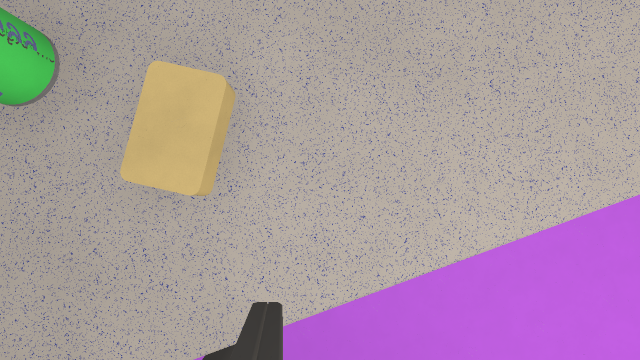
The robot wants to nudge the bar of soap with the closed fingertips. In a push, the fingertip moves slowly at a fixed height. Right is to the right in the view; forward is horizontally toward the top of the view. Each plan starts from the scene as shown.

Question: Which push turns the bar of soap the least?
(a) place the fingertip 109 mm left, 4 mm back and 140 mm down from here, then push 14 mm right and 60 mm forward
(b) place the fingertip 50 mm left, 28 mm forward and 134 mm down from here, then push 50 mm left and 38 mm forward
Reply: (a)

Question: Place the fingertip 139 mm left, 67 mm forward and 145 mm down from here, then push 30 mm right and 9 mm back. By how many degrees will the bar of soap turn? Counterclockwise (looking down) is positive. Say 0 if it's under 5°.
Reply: 18

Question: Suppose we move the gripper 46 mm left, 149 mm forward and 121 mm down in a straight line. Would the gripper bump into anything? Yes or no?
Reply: No

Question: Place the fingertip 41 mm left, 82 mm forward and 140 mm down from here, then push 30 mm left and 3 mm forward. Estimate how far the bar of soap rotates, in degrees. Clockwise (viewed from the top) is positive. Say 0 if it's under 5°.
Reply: 0

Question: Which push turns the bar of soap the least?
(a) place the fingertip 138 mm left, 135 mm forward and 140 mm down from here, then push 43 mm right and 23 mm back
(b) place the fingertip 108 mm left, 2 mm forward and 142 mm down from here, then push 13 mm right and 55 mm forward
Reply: (b)

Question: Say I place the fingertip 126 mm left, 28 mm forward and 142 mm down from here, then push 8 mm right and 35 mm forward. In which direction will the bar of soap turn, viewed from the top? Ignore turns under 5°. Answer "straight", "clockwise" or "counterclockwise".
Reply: clockwise

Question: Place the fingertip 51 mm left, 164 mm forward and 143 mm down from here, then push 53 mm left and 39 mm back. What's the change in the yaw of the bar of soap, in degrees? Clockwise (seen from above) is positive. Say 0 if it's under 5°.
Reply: -26

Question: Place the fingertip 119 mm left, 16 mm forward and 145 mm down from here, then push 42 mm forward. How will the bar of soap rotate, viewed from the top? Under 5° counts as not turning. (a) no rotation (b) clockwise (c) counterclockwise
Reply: b

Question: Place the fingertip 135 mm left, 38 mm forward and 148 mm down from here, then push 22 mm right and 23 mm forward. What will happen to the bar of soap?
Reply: It slides along with almost no turn.
